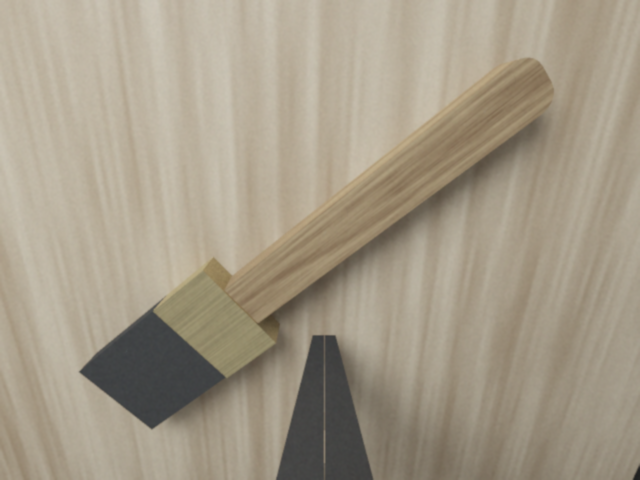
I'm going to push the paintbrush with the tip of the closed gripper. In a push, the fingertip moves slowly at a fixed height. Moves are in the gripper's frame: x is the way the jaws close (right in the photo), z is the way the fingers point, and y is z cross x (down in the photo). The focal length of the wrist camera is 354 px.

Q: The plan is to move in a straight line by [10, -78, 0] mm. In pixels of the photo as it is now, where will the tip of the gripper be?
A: [352, 152]

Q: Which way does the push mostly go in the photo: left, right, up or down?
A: up

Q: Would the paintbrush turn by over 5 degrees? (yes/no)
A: yes
